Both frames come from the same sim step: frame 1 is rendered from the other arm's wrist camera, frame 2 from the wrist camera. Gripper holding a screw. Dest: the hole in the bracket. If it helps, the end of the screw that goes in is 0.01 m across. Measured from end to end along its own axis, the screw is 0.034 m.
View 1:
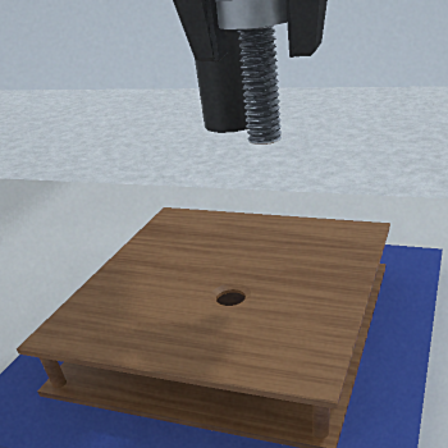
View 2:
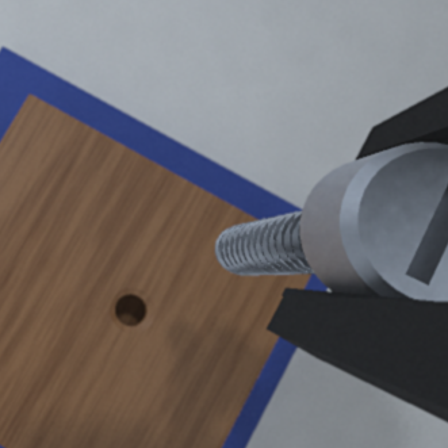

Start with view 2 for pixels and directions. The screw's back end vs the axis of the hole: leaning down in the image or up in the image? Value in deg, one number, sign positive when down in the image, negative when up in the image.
1
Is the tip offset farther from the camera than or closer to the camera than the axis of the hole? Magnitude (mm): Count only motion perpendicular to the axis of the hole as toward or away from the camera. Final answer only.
Farther, 1.5 mm
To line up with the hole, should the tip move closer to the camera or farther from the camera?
Closer
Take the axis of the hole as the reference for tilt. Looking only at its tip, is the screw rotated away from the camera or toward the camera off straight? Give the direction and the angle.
Away from the camera, 2°
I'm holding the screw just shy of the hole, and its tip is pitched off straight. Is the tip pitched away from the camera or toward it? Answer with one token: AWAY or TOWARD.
AWAY
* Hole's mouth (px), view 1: x=230, y=294
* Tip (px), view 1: x=264, y=140
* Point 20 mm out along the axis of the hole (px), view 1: x=223, y=242
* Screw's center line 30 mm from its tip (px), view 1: x=255, y=11
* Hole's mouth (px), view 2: x=132, y=310
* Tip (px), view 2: x=239, y=250
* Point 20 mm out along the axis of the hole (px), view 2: x=161, y=316
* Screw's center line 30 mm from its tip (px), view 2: x=400, y=230
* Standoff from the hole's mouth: 50.1 mm
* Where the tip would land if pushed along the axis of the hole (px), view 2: x=137, y=263
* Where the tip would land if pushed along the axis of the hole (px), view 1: x=273, y=289
